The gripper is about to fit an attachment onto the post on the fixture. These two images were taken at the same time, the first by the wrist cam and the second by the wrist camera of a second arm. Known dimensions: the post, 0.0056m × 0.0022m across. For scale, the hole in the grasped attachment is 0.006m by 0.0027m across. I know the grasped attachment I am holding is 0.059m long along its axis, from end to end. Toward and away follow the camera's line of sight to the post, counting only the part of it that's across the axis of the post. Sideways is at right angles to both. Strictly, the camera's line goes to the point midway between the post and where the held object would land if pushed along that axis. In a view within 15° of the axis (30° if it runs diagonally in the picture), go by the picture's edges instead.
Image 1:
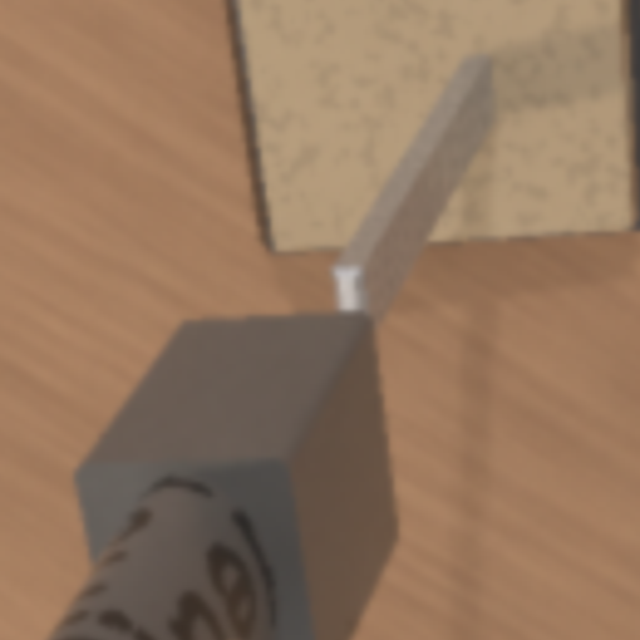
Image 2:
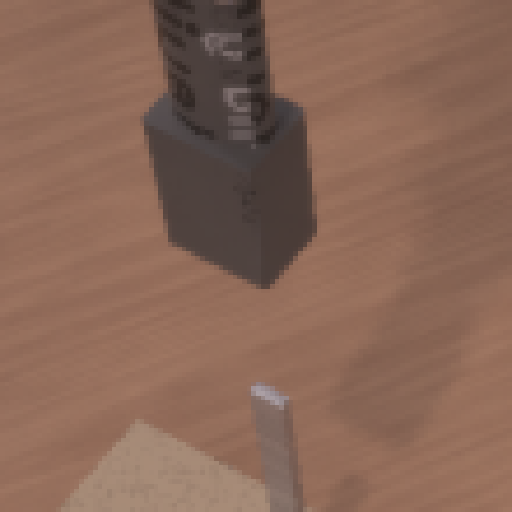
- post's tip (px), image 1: (350, 308)
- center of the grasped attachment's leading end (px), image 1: (290, 433)
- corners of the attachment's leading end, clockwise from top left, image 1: (175, 318), (373, 307), (402, 545), (214, 548)
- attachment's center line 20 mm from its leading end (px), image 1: (202, 585)
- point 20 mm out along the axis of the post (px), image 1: (280, 427)
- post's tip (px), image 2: (268, 391)
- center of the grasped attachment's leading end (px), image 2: (243, 237)
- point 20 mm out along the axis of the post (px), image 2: (254, 297)
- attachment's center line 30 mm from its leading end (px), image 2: (213, 48)
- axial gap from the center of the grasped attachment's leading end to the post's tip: 27.0 mm
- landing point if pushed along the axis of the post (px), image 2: (264, 369)
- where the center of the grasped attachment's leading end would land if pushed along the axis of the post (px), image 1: (385, 268)
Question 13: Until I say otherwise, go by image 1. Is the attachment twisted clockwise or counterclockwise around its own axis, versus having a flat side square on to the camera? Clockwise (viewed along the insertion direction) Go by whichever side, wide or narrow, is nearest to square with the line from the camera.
counterclockwise
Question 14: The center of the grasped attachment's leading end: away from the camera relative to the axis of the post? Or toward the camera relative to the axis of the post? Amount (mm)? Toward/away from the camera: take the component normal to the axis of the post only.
toward, 4.0 mm
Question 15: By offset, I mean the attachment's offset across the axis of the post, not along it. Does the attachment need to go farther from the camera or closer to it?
Farther from the camera, by 4.0 mm.
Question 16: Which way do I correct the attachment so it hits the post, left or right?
left
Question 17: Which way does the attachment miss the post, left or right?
right
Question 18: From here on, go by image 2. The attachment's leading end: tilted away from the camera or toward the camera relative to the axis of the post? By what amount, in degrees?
0°
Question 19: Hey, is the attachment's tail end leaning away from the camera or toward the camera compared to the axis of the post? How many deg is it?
0°
